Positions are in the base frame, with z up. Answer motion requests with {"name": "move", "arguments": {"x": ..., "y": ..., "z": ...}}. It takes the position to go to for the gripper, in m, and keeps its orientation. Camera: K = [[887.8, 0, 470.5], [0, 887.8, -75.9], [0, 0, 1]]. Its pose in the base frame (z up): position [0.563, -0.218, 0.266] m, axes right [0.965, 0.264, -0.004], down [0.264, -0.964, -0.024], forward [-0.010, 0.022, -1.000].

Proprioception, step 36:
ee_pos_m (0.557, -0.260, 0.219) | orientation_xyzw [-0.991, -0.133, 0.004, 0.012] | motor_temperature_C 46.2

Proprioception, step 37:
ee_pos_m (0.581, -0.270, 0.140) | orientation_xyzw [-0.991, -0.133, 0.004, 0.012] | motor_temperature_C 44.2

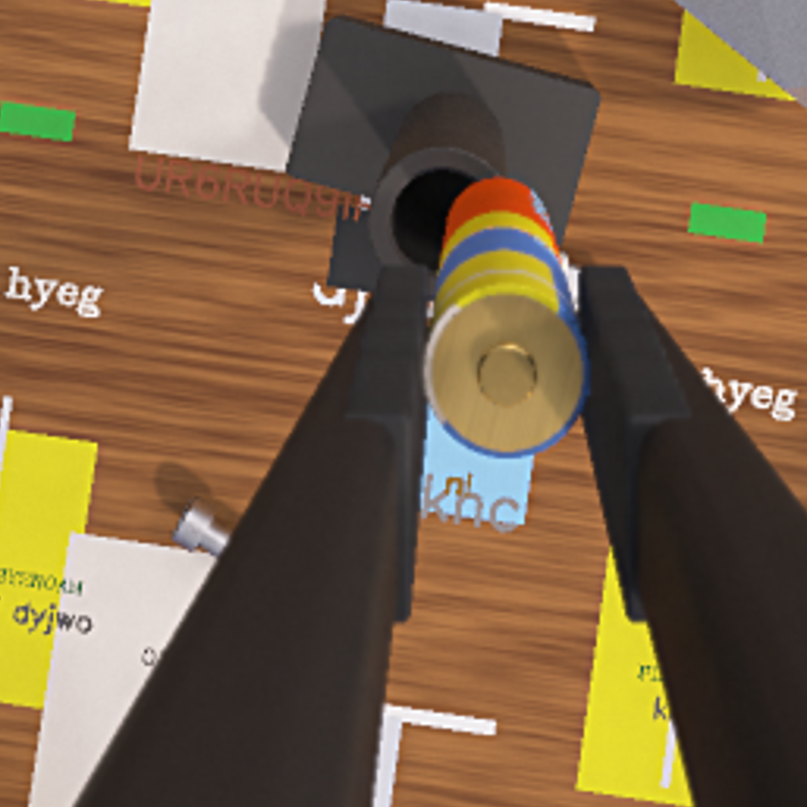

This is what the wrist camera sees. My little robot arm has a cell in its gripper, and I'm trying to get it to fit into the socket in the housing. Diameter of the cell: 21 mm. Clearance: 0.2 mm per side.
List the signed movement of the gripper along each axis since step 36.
(0.024, -0.010, -0.079)
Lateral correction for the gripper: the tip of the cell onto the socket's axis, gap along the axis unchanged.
{"name": "move", "arguments": {"x": 0.570, "y": -0.273, "z": 0.140}}
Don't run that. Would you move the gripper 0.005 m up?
{"name": "move", "arguments": {"x": 0.581, "y": -0.270, "z": 0.145}}
